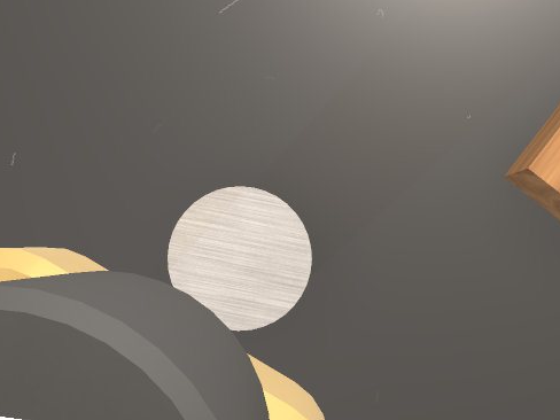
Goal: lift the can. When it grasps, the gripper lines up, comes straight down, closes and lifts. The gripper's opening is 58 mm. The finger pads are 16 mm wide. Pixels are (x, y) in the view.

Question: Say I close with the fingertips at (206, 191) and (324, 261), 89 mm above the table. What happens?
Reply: It's held firmly, and lifts cleanly.
